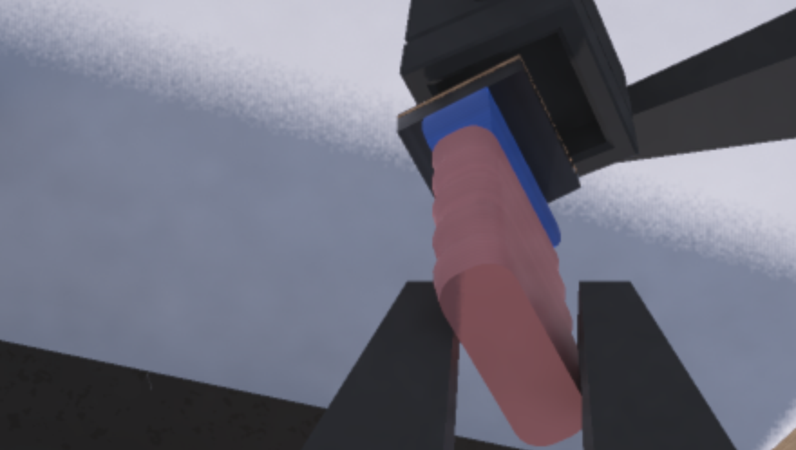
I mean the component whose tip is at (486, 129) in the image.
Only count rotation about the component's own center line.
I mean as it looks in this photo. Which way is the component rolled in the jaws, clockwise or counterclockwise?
counterclockwise
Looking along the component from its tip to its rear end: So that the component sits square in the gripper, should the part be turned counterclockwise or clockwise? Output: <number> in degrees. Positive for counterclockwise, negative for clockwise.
+26
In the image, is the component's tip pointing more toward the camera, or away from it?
away
